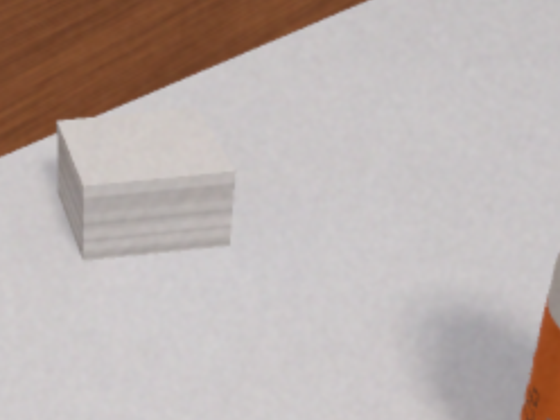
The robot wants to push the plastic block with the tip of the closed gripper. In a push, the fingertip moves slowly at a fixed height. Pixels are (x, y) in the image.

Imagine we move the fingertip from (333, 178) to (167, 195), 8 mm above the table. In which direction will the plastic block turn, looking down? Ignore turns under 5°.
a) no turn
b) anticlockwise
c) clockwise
a

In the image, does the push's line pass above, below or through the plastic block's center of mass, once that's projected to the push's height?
Through it

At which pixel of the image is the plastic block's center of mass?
(141, 182)

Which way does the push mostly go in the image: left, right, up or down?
left
